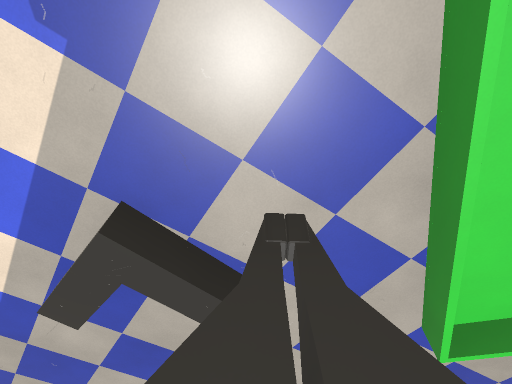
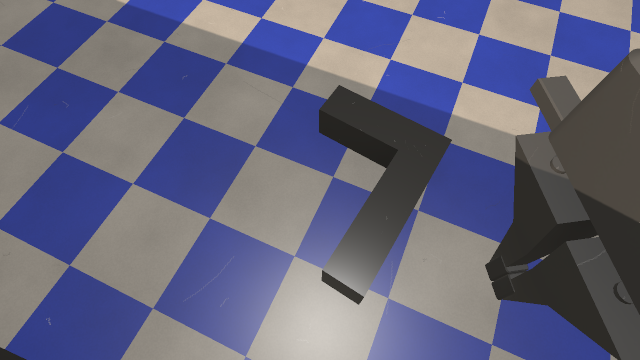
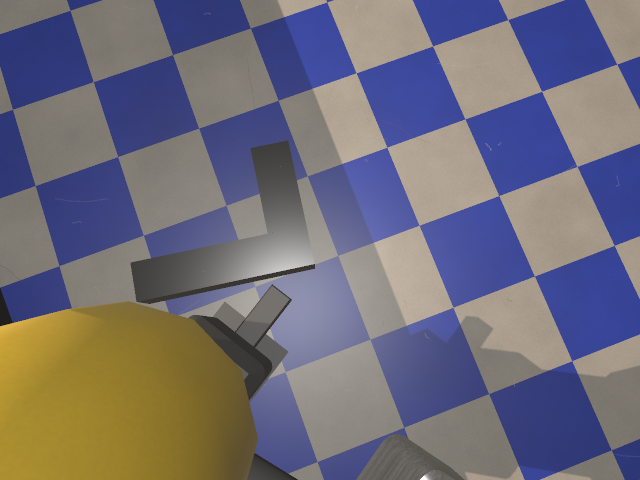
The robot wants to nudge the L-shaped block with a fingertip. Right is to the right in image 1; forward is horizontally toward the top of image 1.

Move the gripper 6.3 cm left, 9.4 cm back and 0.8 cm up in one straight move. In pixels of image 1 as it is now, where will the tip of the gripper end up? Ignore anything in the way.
[160, 365]

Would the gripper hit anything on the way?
Yes

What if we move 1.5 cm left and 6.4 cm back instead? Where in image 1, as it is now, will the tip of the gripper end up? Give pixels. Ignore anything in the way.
[247, 321]
